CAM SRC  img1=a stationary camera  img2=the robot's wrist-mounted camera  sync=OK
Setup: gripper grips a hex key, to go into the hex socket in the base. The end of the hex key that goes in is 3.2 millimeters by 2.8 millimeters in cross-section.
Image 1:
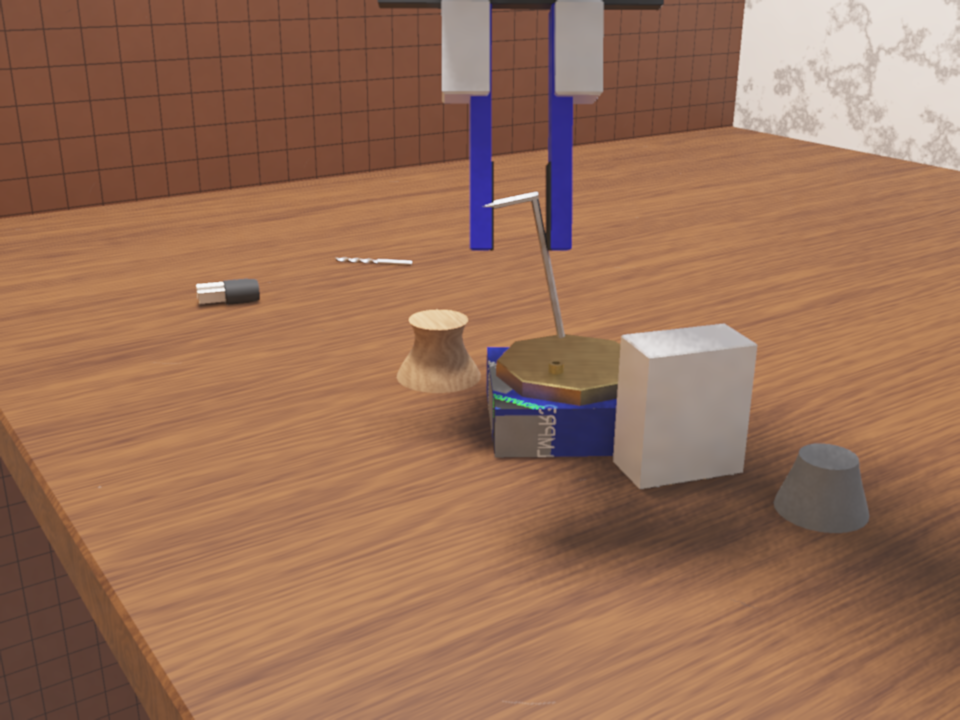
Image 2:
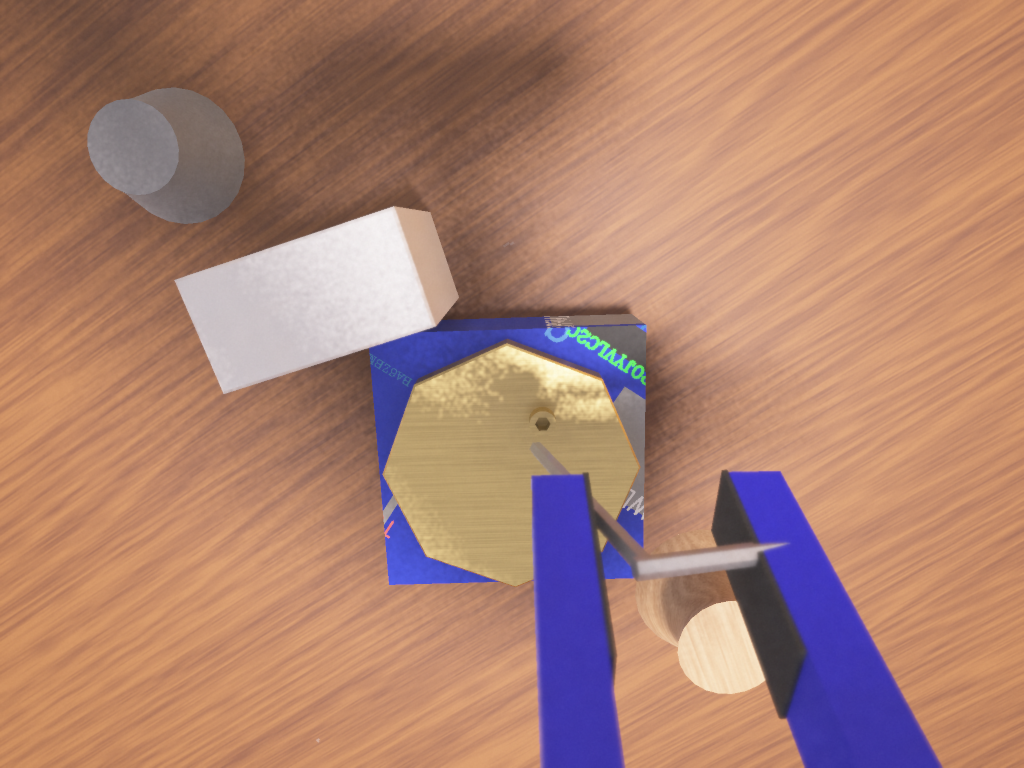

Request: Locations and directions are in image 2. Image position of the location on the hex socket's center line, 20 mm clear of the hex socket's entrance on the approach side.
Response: [546, 451]

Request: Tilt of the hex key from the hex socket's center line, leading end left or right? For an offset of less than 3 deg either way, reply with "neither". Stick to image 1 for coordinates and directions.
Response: right

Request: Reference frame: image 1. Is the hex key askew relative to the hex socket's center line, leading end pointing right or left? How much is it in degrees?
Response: right, 12 deg

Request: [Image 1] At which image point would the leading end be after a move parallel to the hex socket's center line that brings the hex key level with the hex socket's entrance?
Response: [560, 360]

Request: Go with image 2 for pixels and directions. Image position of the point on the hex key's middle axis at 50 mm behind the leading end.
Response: [615, 534]

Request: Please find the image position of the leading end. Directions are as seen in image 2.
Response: [536, 448]

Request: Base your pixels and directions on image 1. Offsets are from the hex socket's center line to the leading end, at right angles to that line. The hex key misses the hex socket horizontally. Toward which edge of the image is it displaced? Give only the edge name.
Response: right

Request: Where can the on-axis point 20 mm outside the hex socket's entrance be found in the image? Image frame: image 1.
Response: [558, 317]

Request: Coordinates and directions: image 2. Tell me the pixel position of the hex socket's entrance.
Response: [542, 424]

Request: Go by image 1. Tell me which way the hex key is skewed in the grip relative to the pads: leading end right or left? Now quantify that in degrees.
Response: right, 12 deg

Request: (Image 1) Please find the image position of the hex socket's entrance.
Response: [556, 362]

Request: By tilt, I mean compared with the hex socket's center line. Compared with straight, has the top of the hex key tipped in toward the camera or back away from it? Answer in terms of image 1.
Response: It has tipped 4 degrees in toward the camera.

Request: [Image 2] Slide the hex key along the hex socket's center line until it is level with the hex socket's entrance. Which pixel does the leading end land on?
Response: [534, 433]

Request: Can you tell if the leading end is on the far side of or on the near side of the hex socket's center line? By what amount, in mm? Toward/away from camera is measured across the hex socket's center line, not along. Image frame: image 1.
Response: far side, 2.5 mm

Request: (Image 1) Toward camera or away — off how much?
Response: 2.5 mm away from the camera.

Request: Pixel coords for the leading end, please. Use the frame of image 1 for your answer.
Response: [561, 336]

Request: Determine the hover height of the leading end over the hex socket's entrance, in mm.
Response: 10.8 mm

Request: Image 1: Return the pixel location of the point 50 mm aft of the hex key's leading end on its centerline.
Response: [539, 224]

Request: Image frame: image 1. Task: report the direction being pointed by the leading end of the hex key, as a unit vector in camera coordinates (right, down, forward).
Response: [0.20, 0.88, 0.42]
